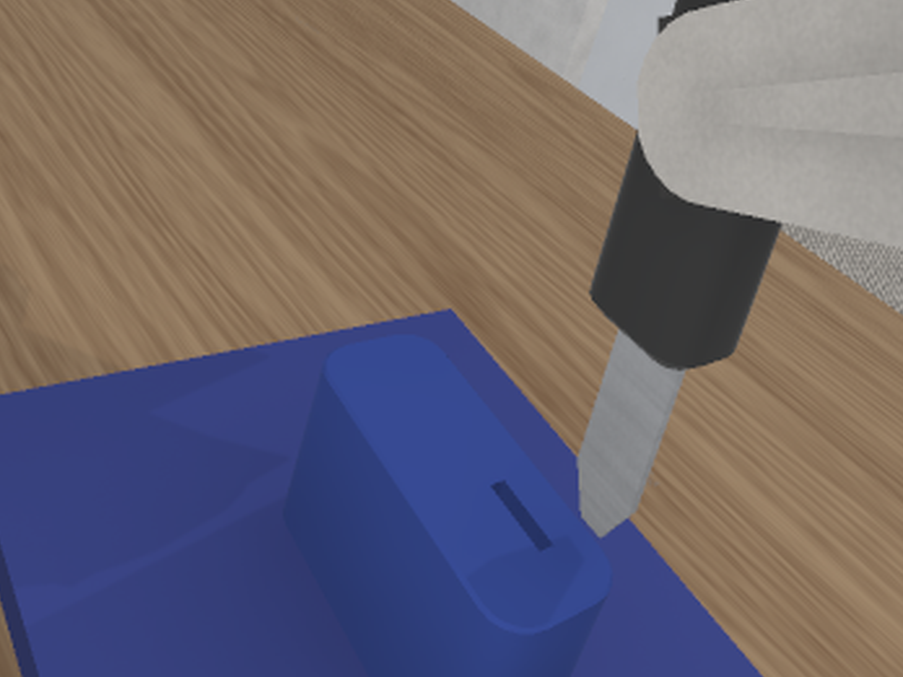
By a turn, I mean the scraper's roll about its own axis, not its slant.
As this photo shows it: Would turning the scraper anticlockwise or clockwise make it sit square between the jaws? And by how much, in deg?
0°

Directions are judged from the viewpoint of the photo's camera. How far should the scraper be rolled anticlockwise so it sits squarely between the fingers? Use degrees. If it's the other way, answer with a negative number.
0
